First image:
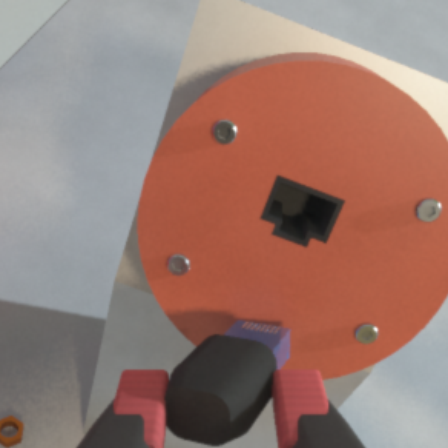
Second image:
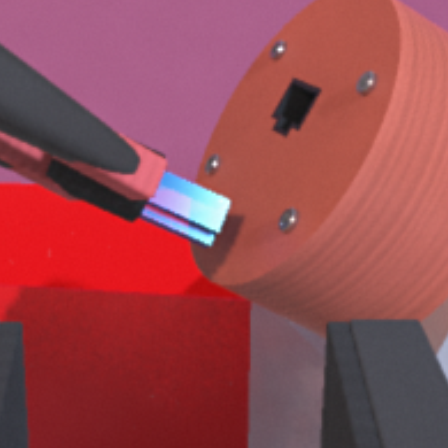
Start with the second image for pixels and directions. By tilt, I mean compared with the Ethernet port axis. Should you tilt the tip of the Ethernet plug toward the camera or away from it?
away
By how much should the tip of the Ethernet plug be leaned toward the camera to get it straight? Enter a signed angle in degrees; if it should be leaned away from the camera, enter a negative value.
-17°
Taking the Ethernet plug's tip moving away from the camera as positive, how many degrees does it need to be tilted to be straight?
17°
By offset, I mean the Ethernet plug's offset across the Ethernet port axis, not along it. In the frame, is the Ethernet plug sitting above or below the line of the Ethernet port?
Below
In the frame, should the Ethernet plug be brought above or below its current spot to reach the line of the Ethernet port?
Above
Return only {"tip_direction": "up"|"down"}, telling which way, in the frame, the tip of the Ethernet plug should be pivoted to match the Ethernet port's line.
{"tip_direction": "down"}
